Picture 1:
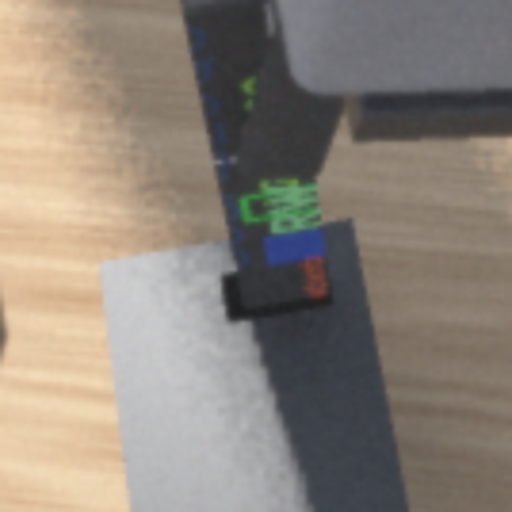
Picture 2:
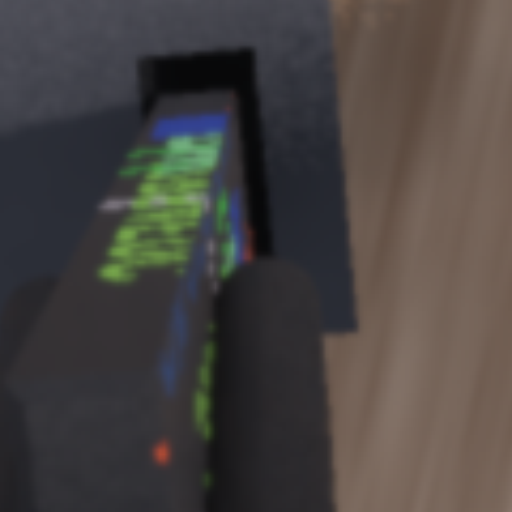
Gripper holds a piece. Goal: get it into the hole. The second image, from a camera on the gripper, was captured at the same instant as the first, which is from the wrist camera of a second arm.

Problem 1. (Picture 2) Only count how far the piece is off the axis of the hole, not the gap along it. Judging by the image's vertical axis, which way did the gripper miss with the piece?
Down
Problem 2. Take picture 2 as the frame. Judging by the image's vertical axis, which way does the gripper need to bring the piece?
Up
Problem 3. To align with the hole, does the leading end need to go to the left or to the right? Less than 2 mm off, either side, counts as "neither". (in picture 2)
neither
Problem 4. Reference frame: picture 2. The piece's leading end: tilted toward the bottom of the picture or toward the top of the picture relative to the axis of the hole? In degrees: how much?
0°
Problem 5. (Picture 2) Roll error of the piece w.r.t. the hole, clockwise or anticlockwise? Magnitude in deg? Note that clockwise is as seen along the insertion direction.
0°
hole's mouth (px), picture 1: [276, 289]
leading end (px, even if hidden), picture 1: [285, 287]
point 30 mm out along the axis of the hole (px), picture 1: [261, 204]
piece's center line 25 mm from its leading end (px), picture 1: [273, 217]
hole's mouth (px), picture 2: [206, 165]
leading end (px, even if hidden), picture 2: [207, 183]
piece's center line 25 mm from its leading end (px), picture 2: [190, 242]
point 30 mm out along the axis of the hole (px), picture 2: [184, 234]
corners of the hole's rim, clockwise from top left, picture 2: [135, 57], [254, 46], [275, 271], [159, 281]
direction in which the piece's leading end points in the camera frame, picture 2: [0.00, -0.22, 0.98]
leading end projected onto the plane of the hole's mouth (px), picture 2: [207, 182]
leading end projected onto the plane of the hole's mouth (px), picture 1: [285, 288]
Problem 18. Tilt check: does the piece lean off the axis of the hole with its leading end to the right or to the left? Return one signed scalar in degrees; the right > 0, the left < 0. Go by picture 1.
0
